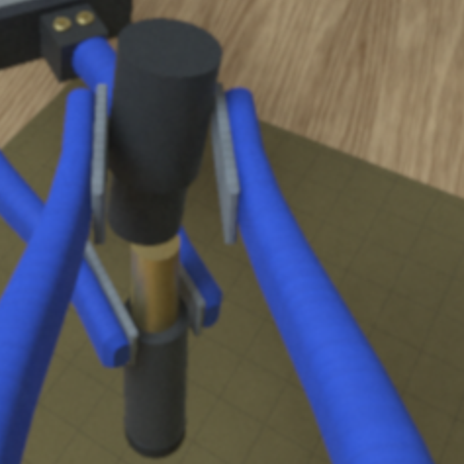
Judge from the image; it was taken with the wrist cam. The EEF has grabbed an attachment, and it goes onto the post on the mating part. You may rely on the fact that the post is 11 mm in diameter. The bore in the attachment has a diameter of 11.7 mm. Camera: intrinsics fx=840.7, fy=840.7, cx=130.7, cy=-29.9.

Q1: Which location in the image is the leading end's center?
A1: (144, 218)
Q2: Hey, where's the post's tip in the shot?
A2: (155, 240)
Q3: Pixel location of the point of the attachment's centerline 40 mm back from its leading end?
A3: (167, 60)
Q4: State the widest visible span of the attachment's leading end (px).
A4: 76 px
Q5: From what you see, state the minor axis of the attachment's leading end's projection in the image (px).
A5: 54 px
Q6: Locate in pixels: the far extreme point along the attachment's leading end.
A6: (144, 192)
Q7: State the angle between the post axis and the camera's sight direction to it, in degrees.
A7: 43°
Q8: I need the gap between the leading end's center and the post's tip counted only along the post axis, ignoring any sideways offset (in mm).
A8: 11.2 mm
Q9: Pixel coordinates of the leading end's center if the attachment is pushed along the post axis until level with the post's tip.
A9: (144, 256)
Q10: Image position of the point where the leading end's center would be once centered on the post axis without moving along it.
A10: (155, 203)
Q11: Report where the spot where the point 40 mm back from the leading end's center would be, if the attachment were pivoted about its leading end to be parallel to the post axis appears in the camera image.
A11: (142, 63)
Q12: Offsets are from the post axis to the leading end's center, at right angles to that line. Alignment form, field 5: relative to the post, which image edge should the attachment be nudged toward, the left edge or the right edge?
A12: Right edge
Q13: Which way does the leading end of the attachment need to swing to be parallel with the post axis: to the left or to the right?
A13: Right
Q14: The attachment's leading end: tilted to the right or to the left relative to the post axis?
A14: Left
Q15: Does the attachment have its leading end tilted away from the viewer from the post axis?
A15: No
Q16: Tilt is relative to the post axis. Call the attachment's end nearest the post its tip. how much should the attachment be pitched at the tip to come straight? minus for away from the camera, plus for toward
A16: -2°
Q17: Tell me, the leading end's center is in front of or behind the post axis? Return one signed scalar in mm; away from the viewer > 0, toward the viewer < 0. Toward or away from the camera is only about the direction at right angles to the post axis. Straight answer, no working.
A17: -4.4
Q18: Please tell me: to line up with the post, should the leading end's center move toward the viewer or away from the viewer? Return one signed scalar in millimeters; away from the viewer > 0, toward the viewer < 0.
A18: 4.4
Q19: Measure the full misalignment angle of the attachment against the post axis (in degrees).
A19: 7°
